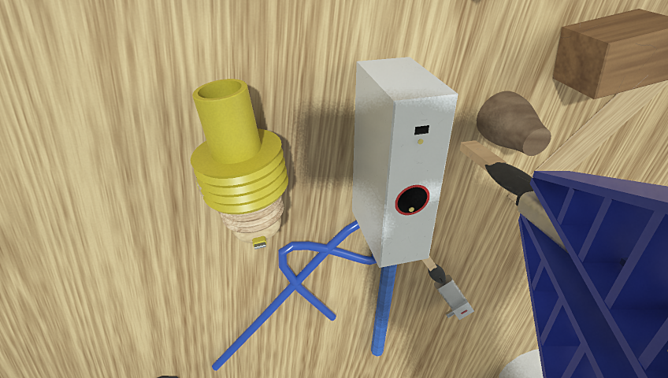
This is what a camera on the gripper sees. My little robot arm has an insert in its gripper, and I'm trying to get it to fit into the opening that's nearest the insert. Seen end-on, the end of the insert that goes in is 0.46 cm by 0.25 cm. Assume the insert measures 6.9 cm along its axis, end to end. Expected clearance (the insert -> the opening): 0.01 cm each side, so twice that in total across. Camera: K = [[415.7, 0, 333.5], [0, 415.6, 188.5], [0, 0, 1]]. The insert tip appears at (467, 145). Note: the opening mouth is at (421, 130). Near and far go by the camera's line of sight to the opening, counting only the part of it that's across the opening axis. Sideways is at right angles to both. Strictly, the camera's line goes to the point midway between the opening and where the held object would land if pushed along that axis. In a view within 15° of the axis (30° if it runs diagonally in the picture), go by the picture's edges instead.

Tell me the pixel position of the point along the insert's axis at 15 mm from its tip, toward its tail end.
(498, 168)
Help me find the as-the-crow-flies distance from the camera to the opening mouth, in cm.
14.9 cm
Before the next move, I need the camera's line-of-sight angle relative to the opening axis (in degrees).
37
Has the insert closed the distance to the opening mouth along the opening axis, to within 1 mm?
no
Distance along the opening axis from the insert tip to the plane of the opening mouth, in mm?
28.1 mm
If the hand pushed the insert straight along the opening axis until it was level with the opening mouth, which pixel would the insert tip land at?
(425, 105)
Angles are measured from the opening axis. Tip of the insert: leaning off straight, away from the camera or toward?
Away
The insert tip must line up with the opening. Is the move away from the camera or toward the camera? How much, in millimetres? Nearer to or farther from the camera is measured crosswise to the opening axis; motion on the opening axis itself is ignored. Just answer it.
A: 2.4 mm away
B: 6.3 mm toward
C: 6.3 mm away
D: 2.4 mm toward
C
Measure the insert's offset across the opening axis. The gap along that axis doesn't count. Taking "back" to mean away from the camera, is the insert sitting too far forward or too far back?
too far forward
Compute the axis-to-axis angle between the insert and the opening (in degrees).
5
